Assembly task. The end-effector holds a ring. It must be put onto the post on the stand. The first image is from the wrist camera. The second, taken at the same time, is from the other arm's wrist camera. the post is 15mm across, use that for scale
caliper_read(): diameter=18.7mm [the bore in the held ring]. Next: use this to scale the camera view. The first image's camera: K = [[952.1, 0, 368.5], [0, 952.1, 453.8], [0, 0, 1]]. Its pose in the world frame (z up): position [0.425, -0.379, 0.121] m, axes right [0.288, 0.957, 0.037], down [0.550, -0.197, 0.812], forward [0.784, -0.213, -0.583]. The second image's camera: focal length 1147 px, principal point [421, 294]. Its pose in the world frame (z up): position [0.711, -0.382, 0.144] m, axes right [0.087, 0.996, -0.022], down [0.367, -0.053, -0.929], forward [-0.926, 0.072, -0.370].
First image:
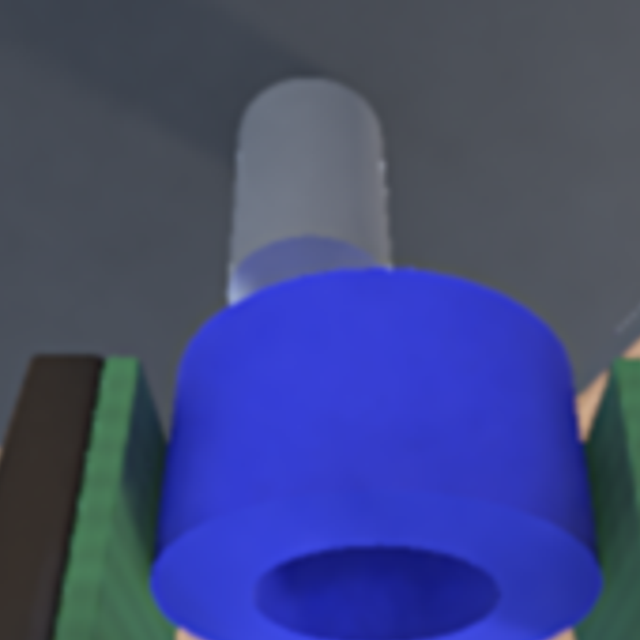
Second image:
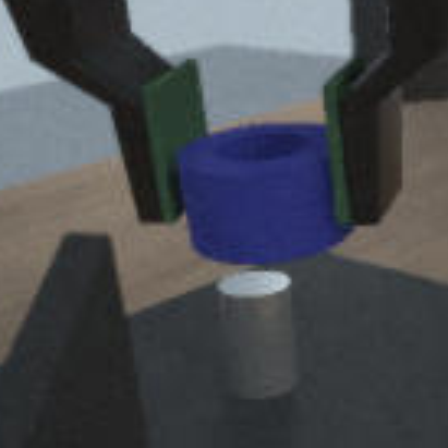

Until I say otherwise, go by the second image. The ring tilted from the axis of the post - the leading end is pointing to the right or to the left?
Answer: Right
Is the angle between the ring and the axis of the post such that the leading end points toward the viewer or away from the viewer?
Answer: Away
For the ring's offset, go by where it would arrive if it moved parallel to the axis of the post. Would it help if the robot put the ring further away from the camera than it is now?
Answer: Yes
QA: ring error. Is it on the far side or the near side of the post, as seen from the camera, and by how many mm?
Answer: Near side, 2.7 mm
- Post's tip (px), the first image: [311, 298]
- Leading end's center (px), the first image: [375, 401]
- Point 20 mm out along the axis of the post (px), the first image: [311, 478]
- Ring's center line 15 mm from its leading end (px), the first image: [375, 559]
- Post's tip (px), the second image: [254, 283]
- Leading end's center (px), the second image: [273, 232]
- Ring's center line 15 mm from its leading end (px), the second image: [264, 162]
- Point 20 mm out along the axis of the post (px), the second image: [246, 191]
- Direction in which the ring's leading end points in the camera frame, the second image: [0.07, 0.91, 0.42]
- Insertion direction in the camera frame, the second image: [0.02, 0.93, 0.37]
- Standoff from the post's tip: 11.7 mm
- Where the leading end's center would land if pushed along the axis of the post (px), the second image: [277, 285]
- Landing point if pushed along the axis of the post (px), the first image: [369, 303]
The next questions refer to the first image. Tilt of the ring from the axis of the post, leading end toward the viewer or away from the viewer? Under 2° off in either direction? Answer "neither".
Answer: Toward
